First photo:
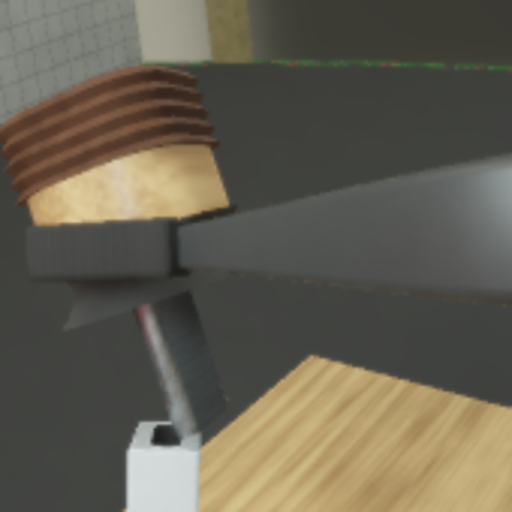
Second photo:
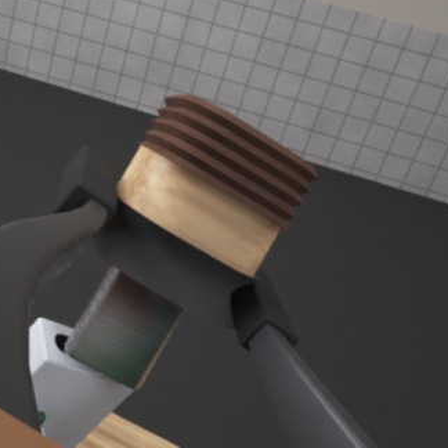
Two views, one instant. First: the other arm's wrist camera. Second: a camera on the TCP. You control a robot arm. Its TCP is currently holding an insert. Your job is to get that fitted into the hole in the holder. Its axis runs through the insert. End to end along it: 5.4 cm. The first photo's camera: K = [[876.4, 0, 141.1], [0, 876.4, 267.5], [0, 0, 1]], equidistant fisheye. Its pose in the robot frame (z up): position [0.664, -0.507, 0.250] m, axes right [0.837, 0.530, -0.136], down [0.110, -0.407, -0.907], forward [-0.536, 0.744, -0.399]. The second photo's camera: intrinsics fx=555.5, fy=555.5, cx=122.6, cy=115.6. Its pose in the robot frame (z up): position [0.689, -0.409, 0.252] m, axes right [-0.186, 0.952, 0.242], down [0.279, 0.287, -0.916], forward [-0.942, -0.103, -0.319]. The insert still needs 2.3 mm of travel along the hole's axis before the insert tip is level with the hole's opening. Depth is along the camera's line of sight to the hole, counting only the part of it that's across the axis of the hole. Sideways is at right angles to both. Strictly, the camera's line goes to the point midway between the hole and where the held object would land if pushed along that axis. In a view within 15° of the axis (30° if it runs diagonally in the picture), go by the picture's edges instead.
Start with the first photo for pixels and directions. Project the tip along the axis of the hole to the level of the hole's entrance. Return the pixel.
(203,436)

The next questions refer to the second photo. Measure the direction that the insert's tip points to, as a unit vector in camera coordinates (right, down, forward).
[-0.51, 0.86, -0.05]

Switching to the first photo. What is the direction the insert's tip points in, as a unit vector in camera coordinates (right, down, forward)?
[0.32, 0.95, -0.02]

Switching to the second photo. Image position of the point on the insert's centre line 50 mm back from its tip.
(228,149)

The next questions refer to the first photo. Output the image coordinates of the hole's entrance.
(167,434)

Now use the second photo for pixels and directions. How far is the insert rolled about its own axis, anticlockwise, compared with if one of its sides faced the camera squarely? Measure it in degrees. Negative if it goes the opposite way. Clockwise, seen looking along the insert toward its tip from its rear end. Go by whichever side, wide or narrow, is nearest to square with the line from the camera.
+20

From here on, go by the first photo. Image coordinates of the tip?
(203,422)

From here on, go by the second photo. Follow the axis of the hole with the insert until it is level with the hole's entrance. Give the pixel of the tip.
(93,376)

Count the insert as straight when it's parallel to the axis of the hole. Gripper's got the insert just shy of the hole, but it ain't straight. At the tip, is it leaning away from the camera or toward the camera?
Toward

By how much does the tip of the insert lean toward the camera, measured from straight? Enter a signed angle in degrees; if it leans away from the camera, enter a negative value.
14°

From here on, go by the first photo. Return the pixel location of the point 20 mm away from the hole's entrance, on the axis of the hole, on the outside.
(170,310)

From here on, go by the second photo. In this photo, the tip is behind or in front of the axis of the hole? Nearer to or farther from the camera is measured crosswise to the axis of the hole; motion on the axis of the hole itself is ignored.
In front

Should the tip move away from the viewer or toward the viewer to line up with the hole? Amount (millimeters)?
Away, 4.3 mm

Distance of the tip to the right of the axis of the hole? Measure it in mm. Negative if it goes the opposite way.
+3.9

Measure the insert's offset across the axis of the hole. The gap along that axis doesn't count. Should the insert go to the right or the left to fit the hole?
It should go to the left.

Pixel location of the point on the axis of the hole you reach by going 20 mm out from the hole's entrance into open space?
(151,288)

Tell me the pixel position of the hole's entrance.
(89,352)

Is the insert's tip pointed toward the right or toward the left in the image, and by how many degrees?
Toward the right, 14°

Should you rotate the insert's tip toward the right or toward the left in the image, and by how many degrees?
Toward the left, 14°

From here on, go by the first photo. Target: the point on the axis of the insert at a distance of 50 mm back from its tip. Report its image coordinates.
(104,125)

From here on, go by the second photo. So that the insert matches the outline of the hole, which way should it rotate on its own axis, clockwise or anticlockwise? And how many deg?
Anticlockwise, 21°

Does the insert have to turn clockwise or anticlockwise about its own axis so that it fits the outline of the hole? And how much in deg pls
Anticlockwise, 21°

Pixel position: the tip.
(100,369)

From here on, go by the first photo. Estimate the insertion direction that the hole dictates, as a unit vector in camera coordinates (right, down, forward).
[-0.02, 1.00, 0.01]
